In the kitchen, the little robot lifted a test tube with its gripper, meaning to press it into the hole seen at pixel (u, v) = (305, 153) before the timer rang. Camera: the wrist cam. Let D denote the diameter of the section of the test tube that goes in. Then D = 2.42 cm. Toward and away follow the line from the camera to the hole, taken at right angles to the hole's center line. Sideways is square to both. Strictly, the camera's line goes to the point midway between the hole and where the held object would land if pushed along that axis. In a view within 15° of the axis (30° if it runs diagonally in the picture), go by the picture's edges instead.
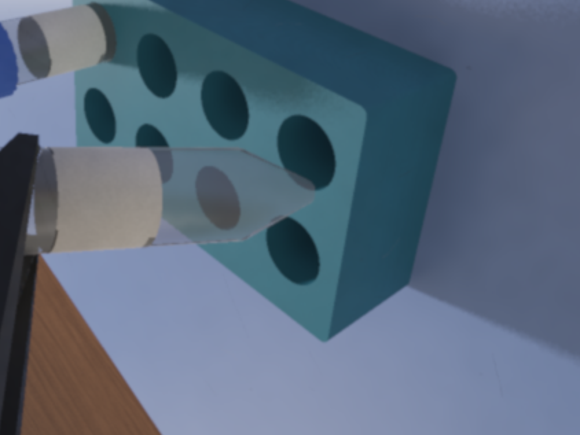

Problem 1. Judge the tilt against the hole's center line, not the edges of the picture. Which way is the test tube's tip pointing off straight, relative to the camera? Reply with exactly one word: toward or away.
toward

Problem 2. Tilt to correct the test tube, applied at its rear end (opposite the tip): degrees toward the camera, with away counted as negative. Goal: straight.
7°

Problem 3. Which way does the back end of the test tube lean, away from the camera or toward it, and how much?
Away from the camera, 7 degrees.

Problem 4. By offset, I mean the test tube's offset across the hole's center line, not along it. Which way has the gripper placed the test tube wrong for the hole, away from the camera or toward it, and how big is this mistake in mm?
Toward the camera, 16 mm.

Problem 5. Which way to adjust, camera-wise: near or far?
Far.

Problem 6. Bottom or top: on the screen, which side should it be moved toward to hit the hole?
top

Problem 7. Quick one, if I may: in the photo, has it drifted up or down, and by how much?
Down, 11 mm

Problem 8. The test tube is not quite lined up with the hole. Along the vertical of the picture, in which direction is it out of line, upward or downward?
Downward

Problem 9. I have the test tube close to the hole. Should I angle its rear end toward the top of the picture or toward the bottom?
Bottom

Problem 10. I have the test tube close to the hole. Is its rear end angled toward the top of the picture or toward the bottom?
Top
